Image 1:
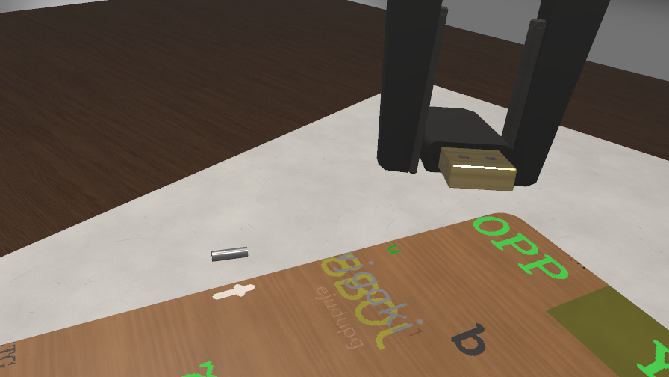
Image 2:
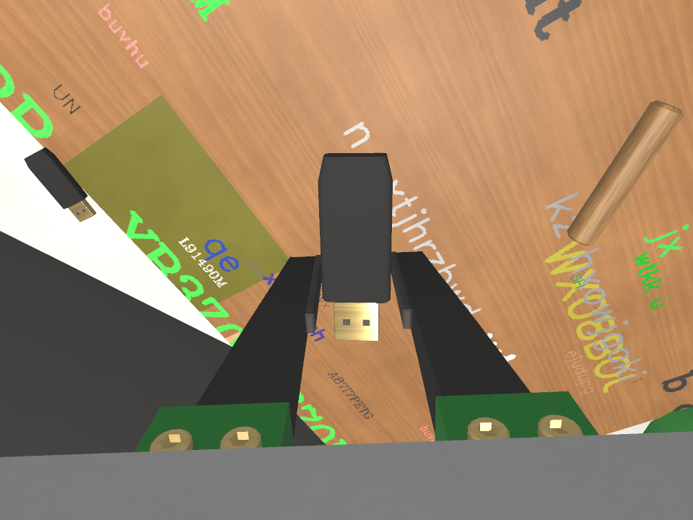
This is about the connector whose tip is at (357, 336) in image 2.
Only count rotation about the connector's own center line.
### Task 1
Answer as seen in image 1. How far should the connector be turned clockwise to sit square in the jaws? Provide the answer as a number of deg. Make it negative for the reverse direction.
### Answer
4
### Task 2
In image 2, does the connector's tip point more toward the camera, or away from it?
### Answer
away
